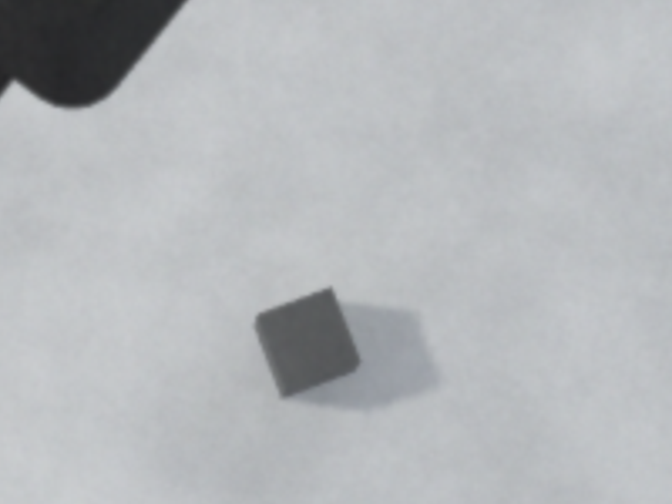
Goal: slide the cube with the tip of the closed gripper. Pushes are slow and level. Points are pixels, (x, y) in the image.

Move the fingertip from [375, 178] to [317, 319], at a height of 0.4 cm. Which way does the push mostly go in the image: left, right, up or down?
down

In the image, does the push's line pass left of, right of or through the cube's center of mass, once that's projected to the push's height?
Through it

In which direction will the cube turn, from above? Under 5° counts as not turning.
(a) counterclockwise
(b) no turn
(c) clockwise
b
